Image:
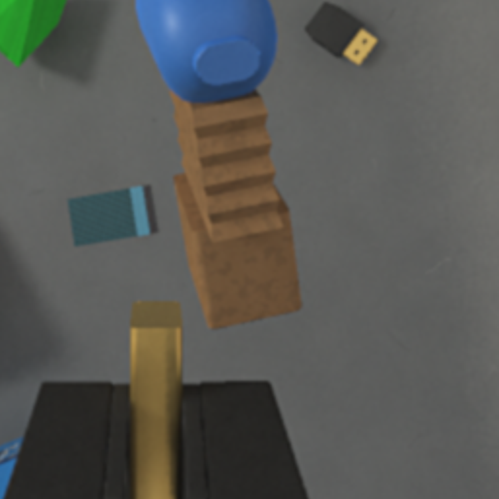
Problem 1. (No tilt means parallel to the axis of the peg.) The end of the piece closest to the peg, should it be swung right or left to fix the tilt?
It should be swung left.

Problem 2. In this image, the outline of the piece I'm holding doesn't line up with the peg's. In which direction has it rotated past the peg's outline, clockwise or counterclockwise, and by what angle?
Counterclockwise, 5°.

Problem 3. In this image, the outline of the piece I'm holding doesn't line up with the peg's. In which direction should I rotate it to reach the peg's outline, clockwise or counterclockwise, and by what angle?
Clockwise, 5°.

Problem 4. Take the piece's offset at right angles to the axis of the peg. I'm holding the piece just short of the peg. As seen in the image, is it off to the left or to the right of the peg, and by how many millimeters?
To the right, 11.2 mm

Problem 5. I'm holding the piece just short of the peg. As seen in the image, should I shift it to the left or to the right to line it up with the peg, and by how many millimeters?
To the left, 11.2 mm

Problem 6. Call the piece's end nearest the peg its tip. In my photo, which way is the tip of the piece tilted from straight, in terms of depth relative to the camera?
Away from the camera

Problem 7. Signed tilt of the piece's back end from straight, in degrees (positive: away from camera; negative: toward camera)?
-17°

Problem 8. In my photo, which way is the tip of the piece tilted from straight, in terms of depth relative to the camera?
Away from the camera
